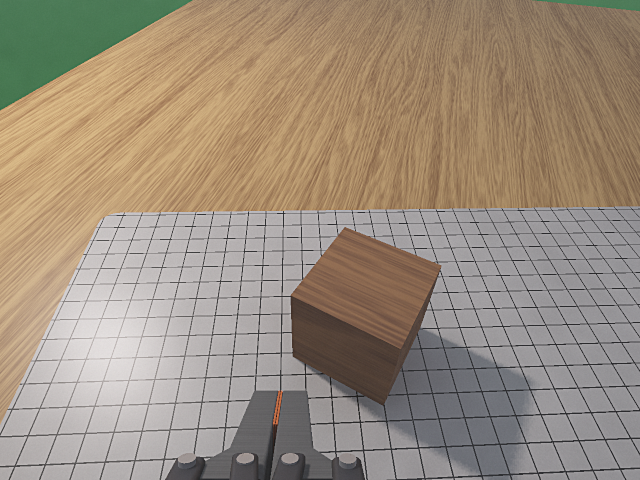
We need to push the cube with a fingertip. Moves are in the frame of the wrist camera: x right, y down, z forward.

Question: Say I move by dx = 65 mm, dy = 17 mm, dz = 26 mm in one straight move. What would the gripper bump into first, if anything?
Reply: Nothing

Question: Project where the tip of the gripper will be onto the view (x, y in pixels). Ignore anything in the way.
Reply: (433, 434)

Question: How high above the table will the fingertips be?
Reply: 20 mm
